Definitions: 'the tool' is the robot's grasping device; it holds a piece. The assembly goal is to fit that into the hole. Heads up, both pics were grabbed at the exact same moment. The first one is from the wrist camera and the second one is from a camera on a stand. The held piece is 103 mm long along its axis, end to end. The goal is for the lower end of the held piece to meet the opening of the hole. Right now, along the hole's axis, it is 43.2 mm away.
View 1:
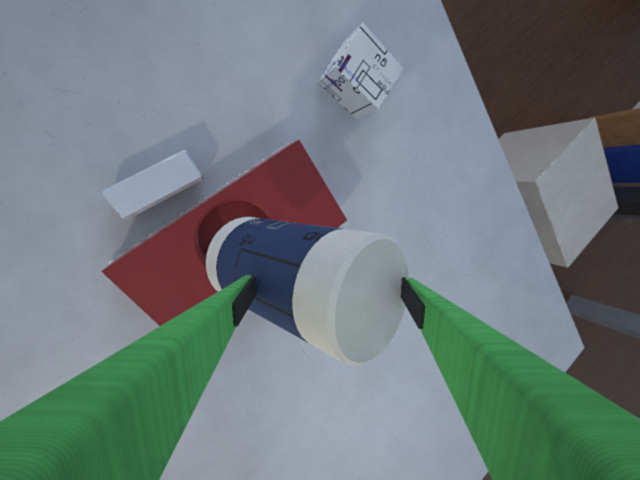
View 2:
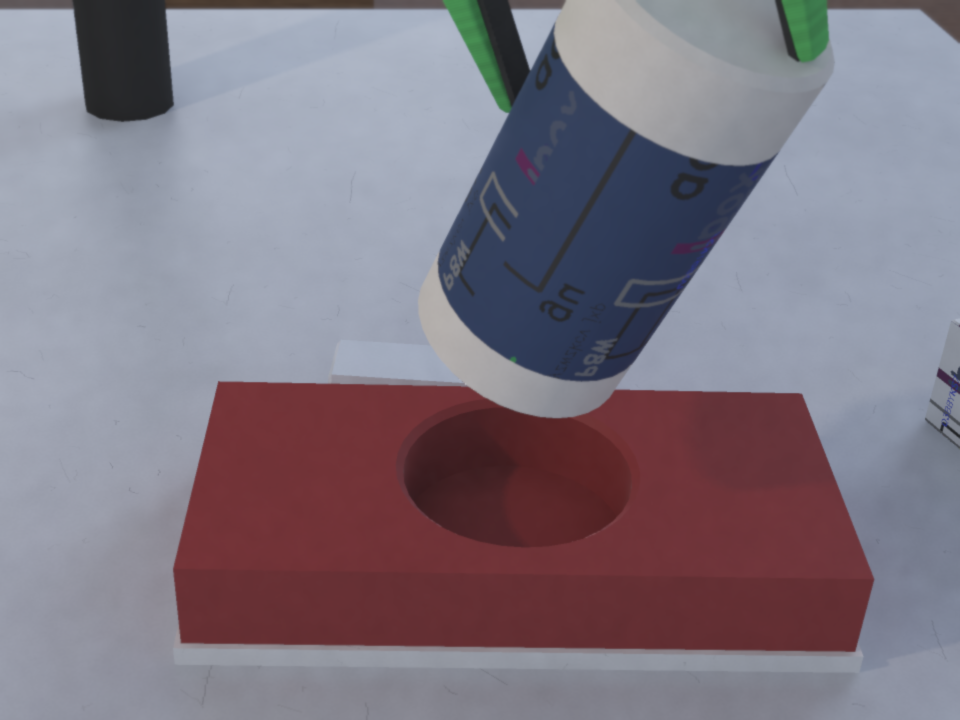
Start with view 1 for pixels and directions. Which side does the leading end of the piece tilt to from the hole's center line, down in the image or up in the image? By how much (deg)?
Down, 0.6 degrees
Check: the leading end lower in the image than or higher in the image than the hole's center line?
Lower
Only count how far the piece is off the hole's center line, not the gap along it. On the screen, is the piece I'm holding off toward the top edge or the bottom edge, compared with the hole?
bottom
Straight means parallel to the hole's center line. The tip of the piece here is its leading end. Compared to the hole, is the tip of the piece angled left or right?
Left.
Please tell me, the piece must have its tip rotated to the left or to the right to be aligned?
To the right.
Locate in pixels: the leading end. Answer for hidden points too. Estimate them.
(246, 258)
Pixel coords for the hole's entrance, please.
(239, 240)
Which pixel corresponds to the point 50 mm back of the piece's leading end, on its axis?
(294, 273)
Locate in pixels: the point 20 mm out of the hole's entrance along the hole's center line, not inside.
(242, 245)
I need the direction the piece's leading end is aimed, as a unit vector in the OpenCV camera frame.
[-0.71, -0.12, 0.70]
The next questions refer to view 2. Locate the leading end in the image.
(517, 337)
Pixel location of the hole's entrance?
(518, 466)
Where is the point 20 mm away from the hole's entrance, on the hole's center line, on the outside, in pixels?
(522, 405)
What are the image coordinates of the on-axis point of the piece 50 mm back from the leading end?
(604, 191)
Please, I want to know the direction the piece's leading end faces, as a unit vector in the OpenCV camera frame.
[-0.38, 0.65, 0.66]
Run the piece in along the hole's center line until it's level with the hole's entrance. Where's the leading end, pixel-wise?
(508, 474)
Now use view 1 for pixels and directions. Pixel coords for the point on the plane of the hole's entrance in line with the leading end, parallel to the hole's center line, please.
(239, 245)
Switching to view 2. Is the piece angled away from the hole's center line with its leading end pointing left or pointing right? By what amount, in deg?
Left, 20.4 degrees
